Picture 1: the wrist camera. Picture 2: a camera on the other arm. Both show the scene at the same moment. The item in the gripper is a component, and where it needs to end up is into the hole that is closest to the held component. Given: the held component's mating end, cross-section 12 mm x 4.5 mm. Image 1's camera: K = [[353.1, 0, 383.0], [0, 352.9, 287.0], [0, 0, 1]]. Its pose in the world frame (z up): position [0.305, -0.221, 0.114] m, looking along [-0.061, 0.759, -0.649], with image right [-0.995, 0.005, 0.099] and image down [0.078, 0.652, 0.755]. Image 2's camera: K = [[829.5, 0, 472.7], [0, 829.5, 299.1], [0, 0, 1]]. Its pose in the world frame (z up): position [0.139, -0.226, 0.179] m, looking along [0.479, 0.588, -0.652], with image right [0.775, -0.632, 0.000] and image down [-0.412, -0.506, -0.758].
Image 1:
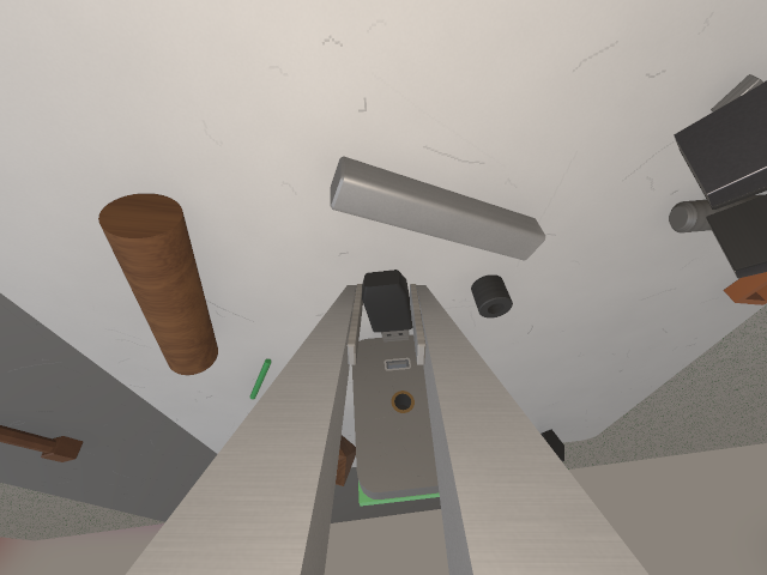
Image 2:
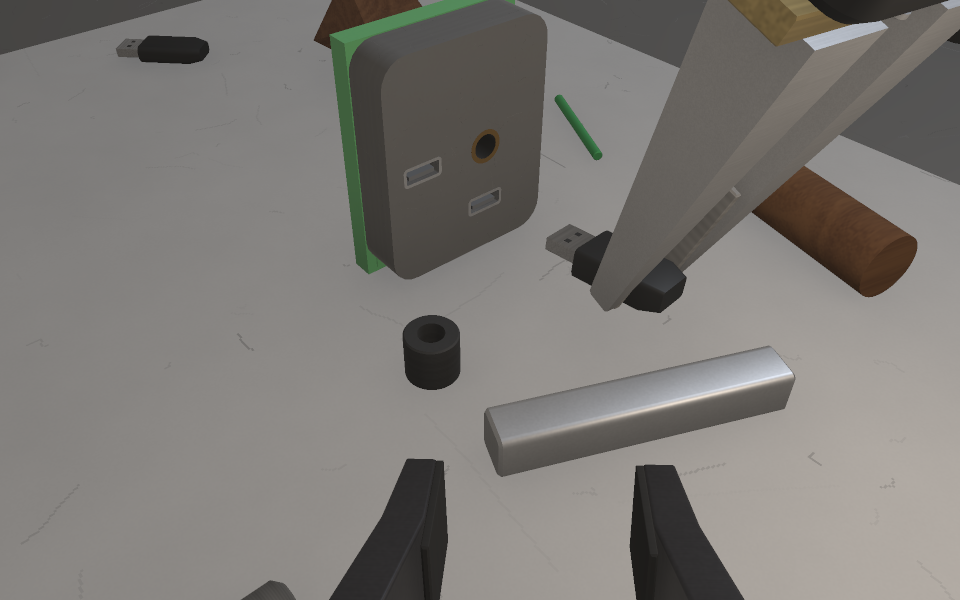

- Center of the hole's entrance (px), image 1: (397, 364)
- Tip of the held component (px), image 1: (396, 337)
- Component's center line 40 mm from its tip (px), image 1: (382, 281)
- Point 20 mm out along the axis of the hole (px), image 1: (398, 344)
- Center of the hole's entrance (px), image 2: (484, 201)
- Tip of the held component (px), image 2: (557, 236)
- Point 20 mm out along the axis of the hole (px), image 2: (524, 228)
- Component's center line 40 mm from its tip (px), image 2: (668, 292)
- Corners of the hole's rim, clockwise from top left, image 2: (470, 202), (498, 189), (498, 201), (470, 214)
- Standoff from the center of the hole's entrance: 32.8 mm
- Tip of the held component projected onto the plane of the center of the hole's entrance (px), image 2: (489, 190)
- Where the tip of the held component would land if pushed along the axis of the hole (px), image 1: (395, 370)
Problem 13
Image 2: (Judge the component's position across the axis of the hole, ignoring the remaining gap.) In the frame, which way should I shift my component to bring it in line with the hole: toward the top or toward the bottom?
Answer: bottom
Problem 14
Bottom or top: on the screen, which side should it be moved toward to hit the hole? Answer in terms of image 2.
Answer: bottom
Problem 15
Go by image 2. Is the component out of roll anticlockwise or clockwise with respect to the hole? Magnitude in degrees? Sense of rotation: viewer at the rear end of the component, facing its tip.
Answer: Clockwise, 6°
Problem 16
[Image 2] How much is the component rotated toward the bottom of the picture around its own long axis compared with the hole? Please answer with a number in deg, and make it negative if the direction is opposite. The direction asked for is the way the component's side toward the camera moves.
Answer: -6
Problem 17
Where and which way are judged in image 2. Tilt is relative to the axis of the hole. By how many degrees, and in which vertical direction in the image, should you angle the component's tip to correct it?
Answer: 6° up
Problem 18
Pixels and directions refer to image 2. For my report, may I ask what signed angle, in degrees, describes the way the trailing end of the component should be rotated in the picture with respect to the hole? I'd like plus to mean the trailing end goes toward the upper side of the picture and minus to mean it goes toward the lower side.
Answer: -6°
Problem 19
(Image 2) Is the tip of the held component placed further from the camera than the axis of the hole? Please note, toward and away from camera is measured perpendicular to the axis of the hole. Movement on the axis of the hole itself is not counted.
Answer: No
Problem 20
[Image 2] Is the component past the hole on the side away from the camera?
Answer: No
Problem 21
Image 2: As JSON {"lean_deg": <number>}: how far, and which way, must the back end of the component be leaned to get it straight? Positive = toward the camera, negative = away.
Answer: {"lean_deg": 7}
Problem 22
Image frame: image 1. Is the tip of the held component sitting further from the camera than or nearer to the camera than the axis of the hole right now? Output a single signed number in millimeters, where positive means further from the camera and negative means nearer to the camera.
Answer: -3.8
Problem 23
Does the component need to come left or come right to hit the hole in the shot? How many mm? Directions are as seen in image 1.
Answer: Right, 1.2 mm
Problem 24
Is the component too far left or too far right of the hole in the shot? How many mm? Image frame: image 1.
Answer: Left, 1.2 mm
